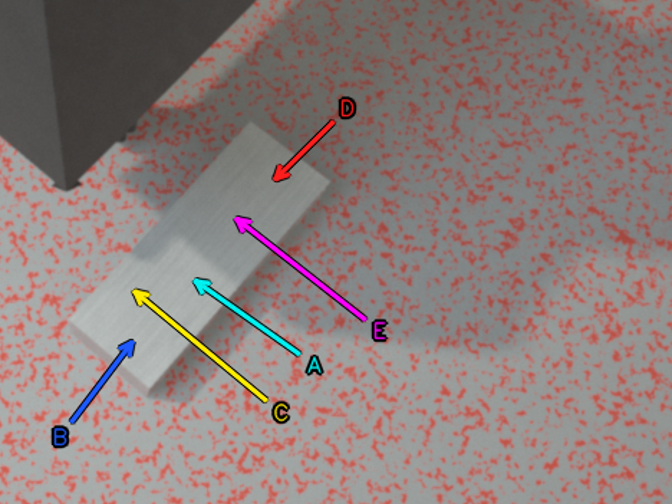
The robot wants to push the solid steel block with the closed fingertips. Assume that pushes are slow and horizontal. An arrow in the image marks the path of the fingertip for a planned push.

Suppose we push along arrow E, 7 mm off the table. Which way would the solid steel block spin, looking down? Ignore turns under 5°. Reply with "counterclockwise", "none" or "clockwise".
counterclockwise

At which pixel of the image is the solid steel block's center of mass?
(199, 258)

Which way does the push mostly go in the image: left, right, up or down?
left
